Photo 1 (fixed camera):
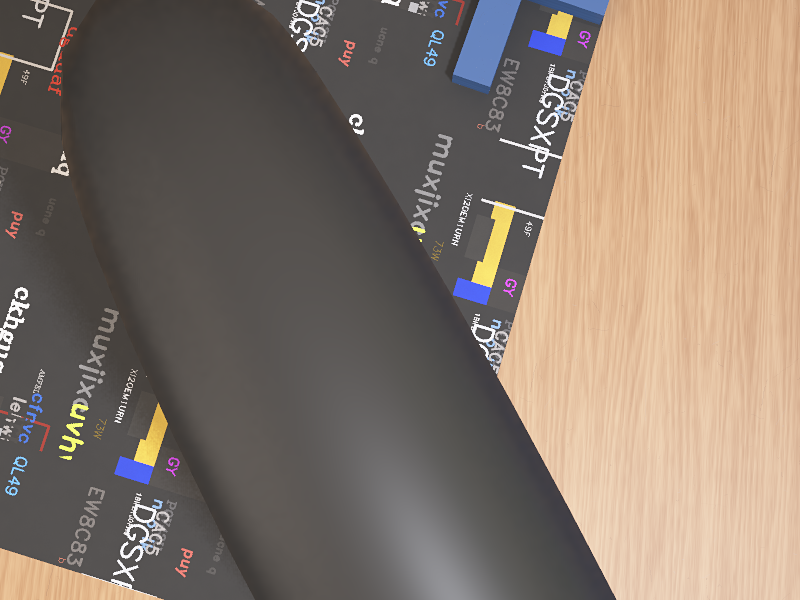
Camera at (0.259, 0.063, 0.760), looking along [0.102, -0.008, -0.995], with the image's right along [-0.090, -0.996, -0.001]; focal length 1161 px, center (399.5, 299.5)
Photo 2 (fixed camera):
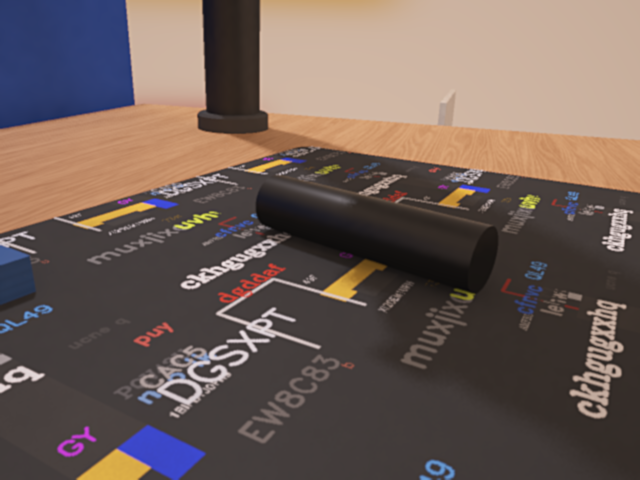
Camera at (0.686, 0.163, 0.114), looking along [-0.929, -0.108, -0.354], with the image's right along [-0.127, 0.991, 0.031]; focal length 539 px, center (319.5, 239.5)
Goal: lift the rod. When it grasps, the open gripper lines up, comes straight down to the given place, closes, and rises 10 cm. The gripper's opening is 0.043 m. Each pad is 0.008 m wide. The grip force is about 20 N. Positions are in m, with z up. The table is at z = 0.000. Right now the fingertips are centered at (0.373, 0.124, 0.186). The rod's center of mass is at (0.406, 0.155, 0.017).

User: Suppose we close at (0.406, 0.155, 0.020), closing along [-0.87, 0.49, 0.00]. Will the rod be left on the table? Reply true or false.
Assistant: false
